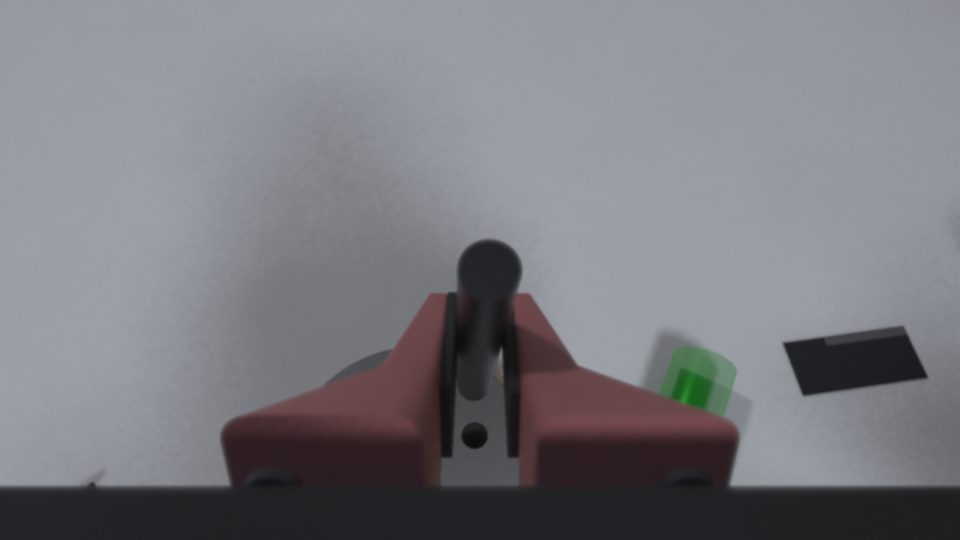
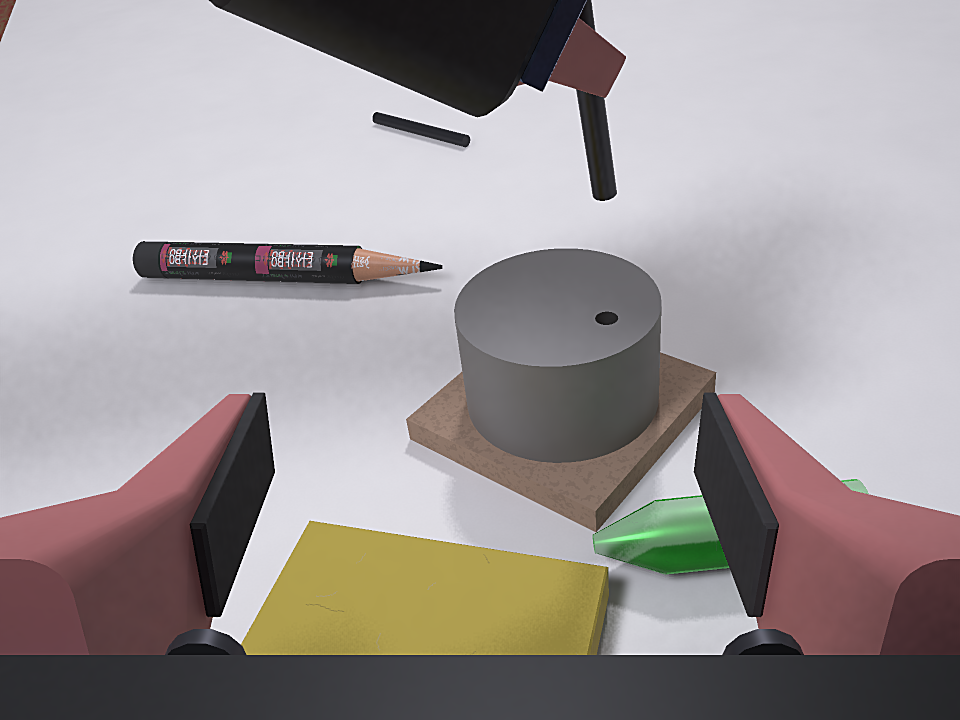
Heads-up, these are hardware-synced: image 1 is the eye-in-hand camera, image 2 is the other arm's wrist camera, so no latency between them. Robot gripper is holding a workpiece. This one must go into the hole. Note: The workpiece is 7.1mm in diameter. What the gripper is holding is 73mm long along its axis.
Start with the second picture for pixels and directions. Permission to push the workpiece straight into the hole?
Not yet. Tilt the workpiece's top 6° right and 6° farther from the camera, pivoting on its leading end. Then slide it straight in.
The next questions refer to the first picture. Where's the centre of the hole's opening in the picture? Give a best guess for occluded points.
[474, 435]
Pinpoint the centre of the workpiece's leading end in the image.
[473, 384]
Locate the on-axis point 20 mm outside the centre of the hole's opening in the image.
[474, 415]
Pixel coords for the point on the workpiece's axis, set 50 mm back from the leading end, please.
[482, 324]
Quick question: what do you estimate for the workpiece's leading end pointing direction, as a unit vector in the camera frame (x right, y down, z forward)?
[-0.03, 0.33, 0.94]
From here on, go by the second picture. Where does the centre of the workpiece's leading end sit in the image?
[604, 193]
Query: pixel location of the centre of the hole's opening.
[606, 318]
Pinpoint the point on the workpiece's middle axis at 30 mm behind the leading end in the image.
[591, 99]
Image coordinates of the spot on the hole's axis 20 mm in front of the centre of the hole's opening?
[605, 264]
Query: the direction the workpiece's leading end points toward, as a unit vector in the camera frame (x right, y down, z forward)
[0.21, 0.71, 0.68]
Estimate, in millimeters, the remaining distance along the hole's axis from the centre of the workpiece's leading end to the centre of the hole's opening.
44.2 mm
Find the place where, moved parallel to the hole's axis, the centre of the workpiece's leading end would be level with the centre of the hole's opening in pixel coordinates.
[606, 318]
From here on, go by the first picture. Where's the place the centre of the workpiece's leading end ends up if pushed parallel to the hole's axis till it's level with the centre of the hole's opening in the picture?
[475, 435]
